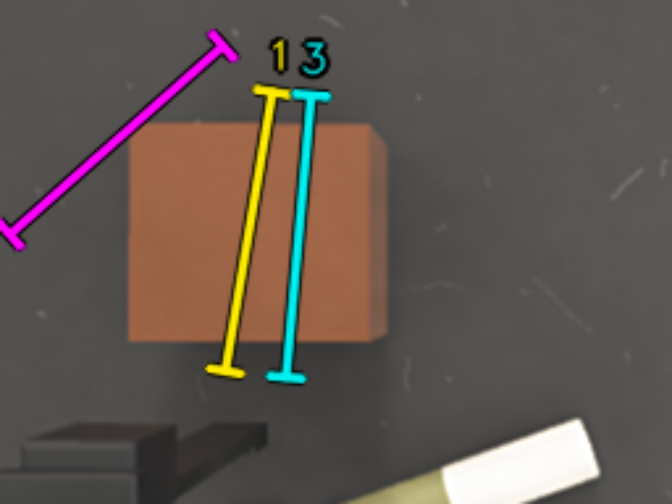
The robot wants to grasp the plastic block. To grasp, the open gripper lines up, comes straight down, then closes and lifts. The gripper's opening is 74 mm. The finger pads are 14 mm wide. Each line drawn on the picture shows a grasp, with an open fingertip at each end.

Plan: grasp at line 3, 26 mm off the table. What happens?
It's held firmly, and lifts cleanly.
